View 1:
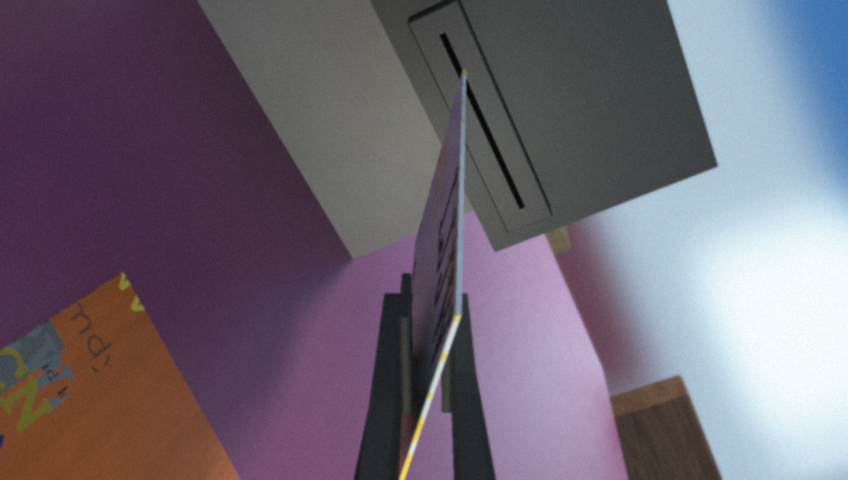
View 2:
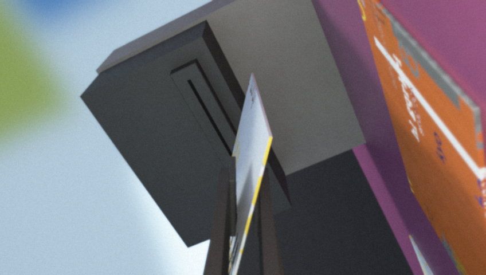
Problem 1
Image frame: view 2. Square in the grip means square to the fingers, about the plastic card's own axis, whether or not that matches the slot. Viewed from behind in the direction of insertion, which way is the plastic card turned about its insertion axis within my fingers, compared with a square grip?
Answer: Clockwise
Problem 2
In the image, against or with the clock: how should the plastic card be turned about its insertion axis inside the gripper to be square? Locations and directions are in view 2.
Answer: against the clock
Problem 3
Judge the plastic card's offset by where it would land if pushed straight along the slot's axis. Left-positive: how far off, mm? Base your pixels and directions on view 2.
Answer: -11.9 mm
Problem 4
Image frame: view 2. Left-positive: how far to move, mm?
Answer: 11.9 mm
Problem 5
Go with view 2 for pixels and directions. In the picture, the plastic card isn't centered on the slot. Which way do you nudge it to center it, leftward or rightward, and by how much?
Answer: Leftward, 11.9 mm
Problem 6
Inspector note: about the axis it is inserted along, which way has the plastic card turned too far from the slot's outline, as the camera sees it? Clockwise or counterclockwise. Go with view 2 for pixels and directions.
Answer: clockwise
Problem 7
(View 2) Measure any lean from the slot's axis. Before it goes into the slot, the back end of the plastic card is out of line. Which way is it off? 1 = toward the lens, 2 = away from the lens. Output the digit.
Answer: 1
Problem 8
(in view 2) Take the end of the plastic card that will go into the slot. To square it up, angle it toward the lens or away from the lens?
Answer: Toward the lens
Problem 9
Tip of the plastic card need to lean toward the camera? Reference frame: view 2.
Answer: Yes
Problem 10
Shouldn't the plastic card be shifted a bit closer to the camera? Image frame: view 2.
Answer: No
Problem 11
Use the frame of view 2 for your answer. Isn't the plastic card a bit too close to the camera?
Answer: Yes
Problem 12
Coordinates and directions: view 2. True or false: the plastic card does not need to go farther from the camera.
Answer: False
